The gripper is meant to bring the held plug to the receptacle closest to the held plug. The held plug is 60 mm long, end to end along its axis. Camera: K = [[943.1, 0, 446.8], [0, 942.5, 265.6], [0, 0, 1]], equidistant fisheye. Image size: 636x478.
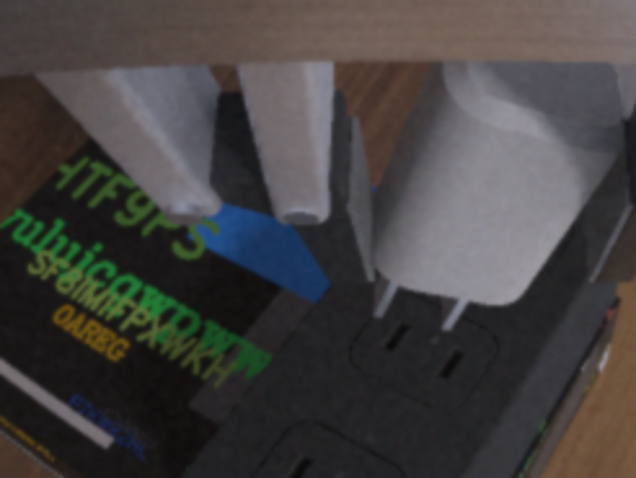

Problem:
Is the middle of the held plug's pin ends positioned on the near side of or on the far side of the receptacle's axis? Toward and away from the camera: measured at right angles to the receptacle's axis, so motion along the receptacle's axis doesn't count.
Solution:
Near side

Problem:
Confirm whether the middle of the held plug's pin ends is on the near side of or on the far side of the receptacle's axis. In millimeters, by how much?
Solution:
3.1 mm to the near side

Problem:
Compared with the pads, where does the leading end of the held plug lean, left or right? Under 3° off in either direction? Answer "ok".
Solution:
Left

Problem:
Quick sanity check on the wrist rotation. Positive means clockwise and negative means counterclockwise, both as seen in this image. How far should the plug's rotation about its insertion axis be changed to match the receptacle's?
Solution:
30.3°

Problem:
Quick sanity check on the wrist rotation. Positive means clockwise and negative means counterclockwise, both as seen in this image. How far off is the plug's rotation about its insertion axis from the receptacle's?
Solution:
-30.3°

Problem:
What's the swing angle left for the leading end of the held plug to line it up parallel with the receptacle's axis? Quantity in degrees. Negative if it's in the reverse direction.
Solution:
-19.2

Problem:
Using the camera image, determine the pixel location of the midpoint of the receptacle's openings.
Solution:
x=423, y=348

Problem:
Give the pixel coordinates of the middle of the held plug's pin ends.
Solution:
x=411, y=309

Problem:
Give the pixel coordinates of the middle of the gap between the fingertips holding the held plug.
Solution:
x=481, y=245

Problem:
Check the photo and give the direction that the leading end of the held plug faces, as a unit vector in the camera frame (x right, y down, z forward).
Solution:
[-0.33, 0.57, 0.76]

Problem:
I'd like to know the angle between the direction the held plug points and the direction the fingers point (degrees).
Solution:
27.1

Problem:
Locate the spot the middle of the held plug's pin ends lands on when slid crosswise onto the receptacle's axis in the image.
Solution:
x=420, y=295

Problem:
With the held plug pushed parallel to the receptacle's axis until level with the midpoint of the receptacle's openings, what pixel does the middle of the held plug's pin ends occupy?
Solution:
x=415, y=362
